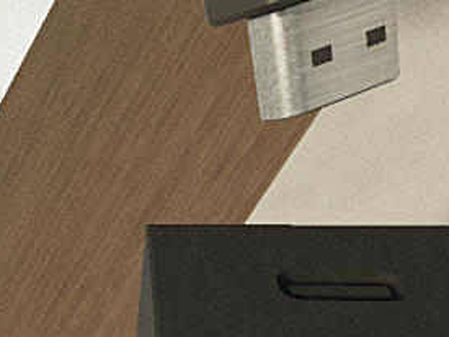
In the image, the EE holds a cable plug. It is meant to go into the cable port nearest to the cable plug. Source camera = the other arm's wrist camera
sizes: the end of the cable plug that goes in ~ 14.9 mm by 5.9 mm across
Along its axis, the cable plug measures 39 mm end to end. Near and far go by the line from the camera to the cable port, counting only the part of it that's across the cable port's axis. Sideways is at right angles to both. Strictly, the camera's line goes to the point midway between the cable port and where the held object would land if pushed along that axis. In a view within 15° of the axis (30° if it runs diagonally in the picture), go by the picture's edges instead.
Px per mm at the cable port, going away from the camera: 4.6
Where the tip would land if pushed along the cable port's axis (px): (280, 282)
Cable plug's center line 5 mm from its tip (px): (325, 45)
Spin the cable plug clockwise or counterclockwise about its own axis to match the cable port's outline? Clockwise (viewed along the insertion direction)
Clockwise
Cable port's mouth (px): (341, 284)
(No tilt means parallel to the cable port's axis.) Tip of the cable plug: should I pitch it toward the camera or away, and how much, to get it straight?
Away, 11.7°
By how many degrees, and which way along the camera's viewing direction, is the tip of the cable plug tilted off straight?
11.7° toward the camera
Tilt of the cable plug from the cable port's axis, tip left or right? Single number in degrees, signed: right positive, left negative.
+21.4
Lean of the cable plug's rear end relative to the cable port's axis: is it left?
Yes
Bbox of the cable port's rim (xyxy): [277, 269, 407, 301]
